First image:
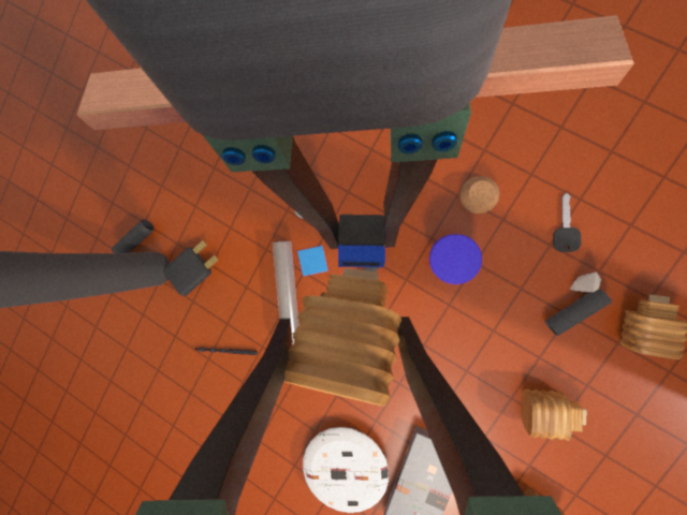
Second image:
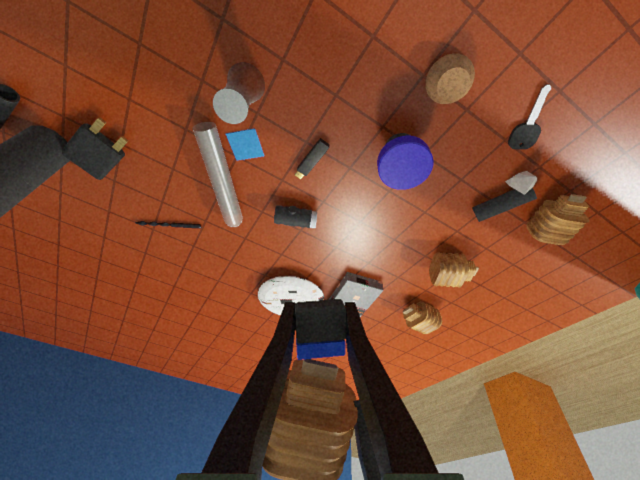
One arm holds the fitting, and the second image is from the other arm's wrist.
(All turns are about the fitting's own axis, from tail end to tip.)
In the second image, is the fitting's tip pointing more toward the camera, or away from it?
Toward
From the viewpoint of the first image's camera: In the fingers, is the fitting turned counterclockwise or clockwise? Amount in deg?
Counterclockwise, 12°
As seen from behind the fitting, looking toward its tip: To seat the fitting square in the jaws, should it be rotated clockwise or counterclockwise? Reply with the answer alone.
Clockwise
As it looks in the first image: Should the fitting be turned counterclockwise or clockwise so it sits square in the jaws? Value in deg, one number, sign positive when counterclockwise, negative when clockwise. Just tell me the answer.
-12
